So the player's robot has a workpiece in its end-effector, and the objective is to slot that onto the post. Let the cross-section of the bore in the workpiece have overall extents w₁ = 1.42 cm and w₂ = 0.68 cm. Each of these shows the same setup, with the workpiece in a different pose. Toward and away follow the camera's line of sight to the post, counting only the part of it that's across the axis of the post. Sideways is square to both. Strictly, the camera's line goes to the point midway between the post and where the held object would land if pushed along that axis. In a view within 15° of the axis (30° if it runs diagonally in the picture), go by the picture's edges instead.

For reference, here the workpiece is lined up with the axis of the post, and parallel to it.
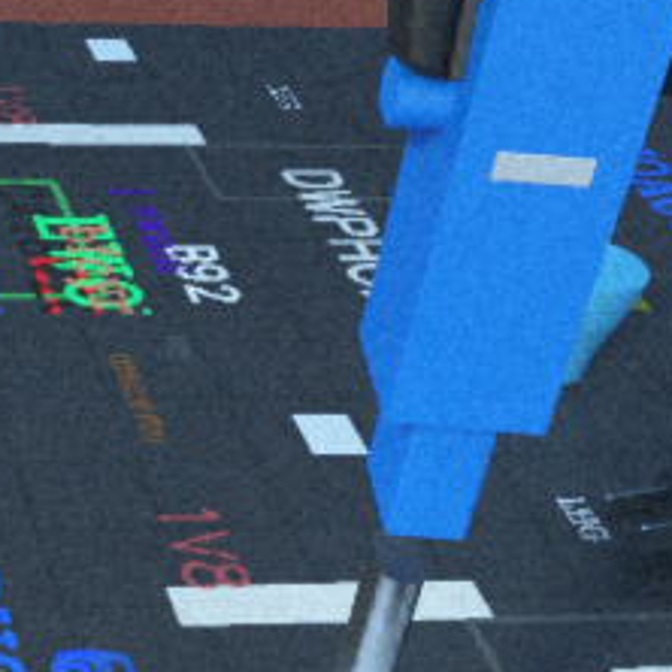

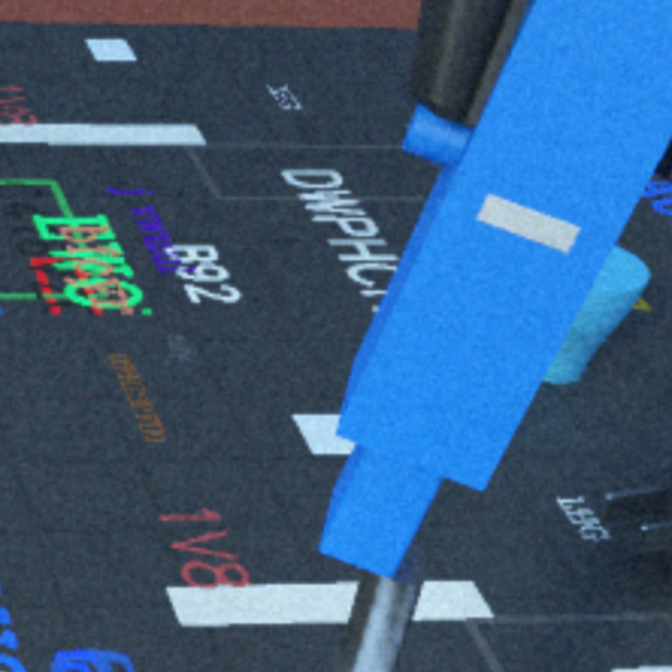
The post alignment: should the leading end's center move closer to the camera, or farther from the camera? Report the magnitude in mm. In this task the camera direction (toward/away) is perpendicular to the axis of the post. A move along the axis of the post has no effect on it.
0.7 mm closer
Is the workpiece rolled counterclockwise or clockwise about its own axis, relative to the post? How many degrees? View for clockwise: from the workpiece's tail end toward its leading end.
14 degrees clockwise
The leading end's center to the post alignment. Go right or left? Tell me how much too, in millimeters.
5.1 mm right

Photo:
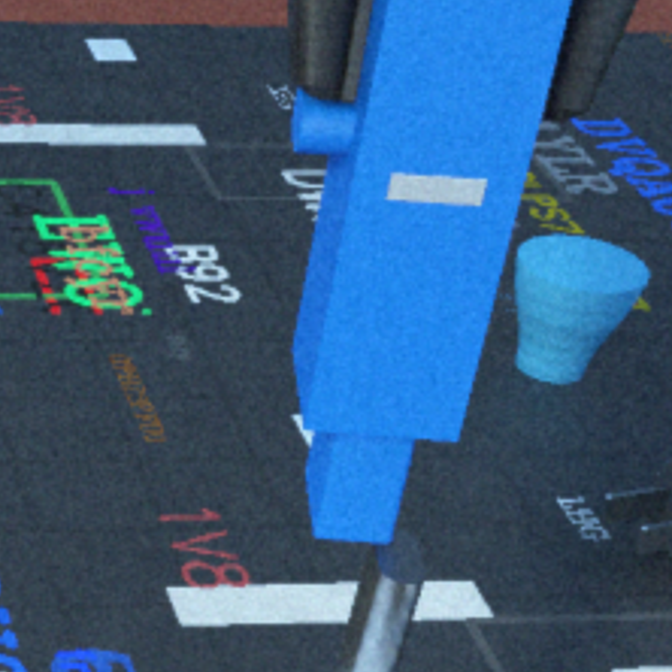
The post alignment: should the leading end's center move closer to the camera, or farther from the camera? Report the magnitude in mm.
7.9 mm closer
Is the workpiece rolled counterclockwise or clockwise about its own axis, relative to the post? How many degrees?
3 degrees clockwise
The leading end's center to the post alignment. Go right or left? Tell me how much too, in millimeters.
7.9 mm right

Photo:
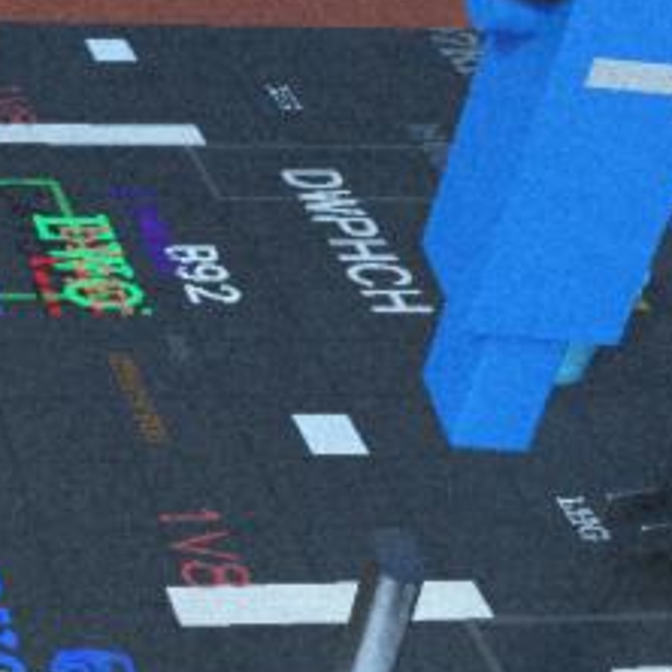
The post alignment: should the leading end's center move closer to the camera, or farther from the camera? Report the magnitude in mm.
10.7 mm closer
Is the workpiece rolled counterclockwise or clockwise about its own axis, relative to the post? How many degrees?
4 degrees counterclockwise
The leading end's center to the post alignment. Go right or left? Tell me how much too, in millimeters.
3.9 mm left

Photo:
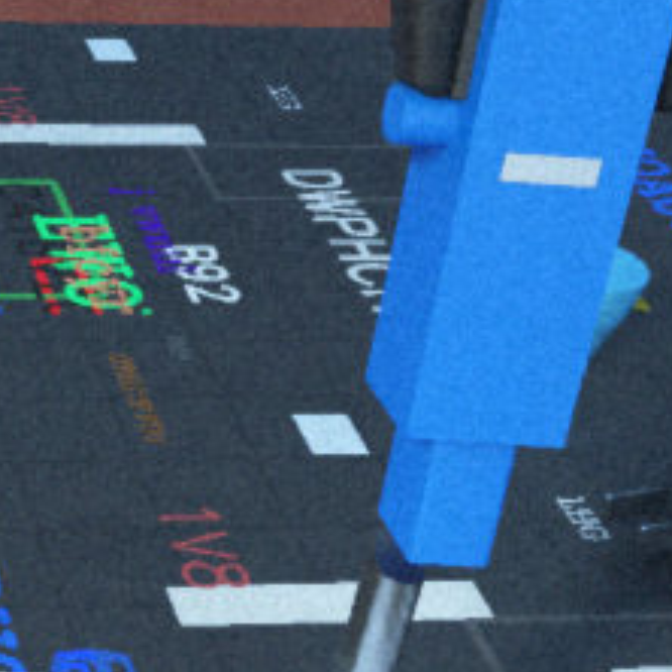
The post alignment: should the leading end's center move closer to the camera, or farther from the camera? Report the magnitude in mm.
1.7 mm farther
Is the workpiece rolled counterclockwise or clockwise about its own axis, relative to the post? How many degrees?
2 degrees counterclockwise
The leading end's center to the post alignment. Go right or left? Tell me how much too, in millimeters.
3.3 mm left

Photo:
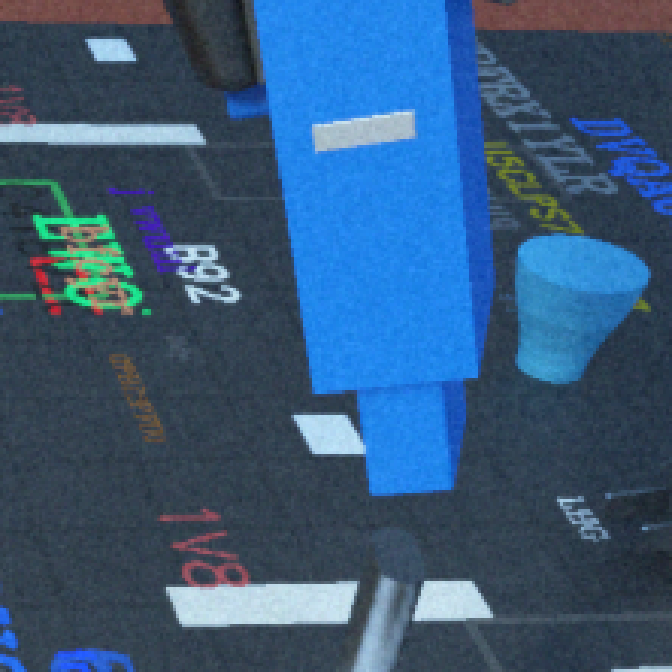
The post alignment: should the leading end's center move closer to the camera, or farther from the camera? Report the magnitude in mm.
2.2 mm closer
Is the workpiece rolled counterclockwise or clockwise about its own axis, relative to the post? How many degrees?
15 degrees clockwise
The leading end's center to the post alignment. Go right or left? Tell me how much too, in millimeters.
0.9 mm right

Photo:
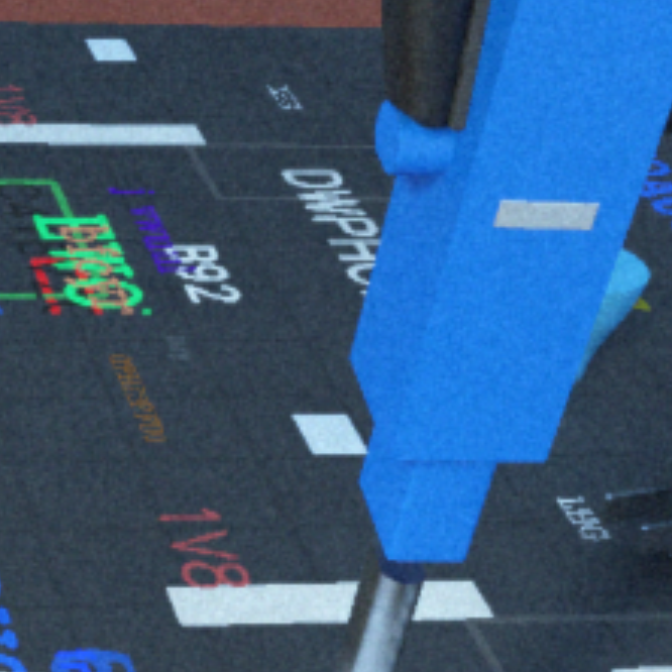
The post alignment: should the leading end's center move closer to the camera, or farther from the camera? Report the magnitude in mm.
0.3 mm closer
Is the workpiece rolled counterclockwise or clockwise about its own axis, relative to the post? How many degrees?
5 degrees counterclockwise
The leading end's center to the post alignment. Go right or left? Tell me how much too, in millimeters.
0.2 mm left

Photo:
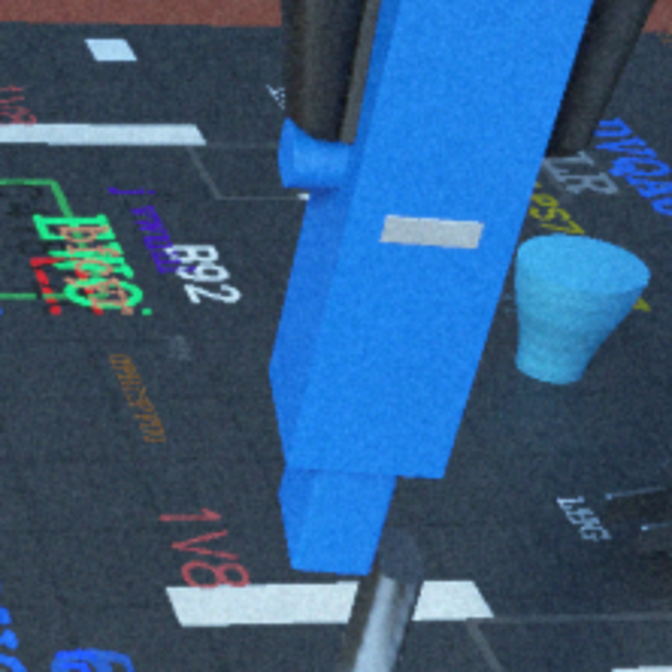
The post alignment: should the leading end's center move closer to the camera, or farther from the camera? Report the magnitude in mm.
0.2 mm closer
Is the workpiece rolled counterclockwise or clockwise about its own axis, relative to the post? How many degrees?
0 degrees
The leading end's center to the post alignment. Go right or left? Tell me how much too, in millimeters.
9.8 mm right
